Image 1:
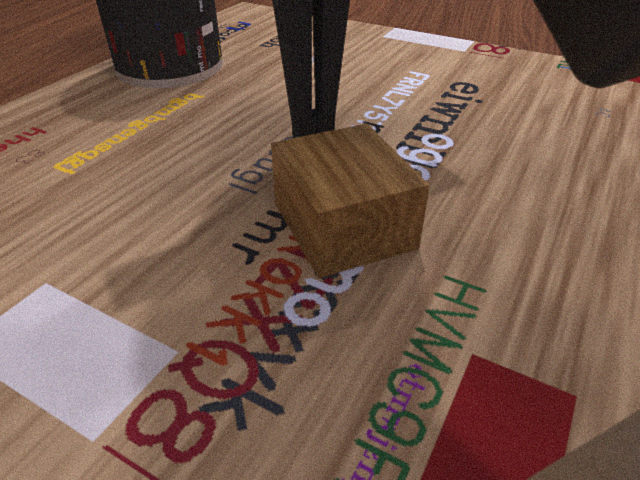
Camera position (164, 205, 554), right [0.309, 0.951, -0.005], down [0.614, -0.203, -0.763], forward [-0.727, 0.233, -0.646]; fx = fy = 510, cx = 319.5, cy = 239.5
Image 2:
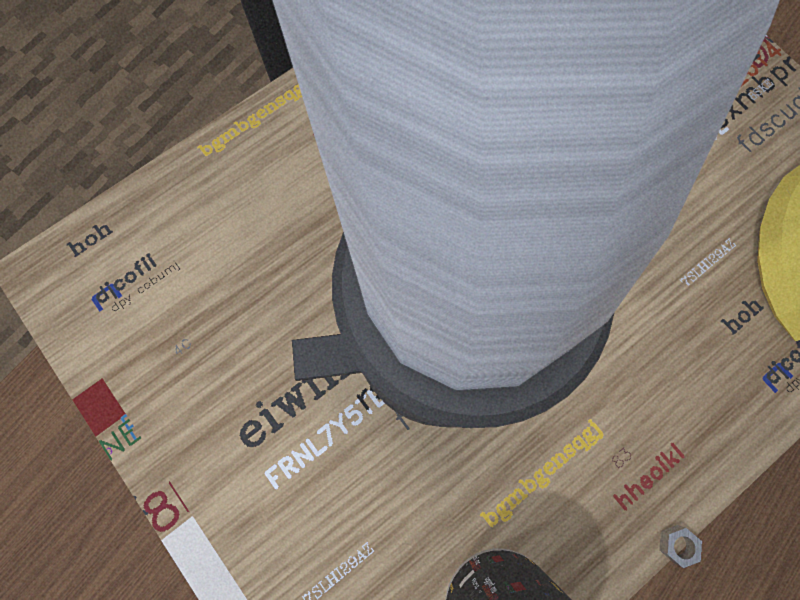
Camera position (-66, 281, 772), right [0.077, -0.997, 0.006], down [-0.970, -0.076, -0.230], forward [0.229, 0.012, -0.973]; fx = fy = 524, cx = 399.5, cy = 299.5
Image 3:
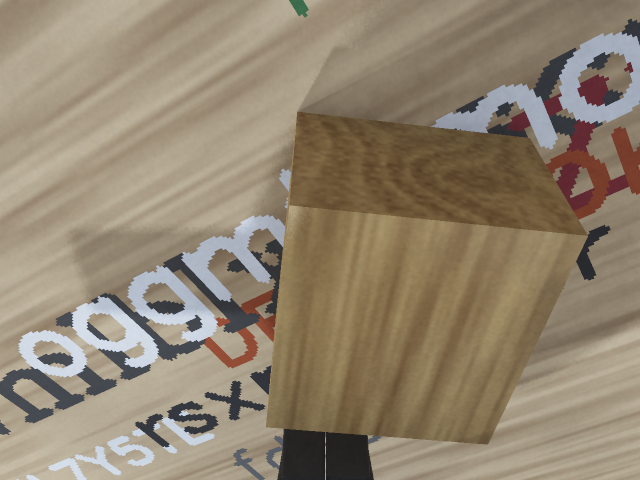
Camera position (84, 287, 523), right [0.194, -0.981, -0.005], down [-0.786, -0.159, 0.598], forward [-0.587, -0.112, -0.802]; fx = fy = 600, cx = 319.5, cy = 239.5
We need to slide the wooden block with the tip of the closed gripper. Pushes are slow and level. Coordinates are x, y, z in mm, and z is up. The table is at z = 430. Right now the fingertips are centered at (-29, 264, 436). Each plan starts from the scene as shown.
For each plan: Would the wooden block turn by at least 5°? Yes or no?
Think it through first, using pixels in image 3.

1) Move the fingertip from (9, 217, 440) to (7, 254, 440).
Center of mass: (396, 284)
Path: (601, 340) to (414, 324)
Looking along the push, its line passes 13 mm left of the center of mass.
Pushing on the left turns it clockwise.
Answer: Yes

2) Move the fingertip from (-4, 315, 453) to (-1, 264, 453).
Center of mass: (396, 284)
Path: (66, 370) to (358, 396)
Looking along the push, its line passes 19 mm right of the center of mass.
Pushing on the right turns it counterclockwise.
Answer: Yes

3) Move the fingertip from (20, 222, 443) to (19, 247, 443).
Center of mass: (396, 284)
Path: (607, 306) to (470, 293)
Looking along the push, its line passes 1 mm left of the center of mass.
That leaves almost no lever to turn it.
Answer: No
